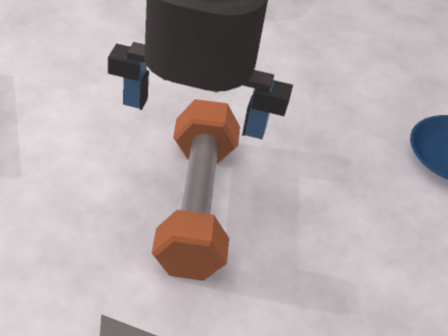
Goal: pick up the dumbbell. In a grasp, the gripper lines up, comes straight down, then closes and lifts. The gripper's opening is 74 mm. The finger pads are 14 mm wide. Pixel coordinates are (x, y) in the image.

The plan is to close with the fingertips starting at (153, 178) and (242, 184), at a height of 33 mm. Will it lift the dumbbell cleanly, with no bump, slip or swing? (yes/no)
no
